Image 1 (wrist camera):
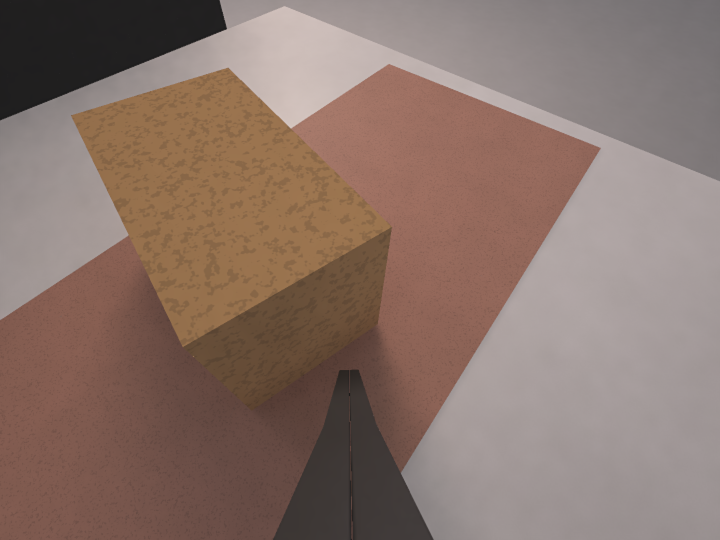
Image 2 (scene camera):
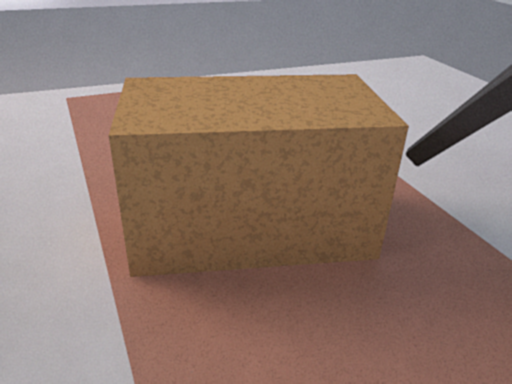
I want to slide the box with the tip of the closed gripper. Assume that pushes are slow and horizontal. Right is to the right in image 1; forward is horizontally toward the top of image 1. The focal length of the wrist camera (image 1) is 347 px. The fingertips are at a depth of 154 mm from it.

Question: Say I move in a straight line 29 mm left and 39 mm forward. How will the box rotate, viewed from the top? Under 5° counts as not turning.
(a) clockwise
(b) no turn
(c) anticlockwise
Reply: b

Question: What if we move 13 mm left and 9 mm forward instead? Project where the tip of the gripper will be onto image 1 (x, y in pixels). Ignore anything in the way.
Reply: (321, 362)

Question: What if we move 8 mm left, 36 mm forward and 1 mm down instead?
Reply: (334, 310)

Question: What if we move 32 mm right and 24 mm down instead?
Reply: (412, 396)

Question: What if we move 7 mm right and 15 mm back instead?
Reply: (366, 419)

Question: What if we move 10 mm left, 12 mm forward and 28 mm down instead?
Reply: (331, 375)
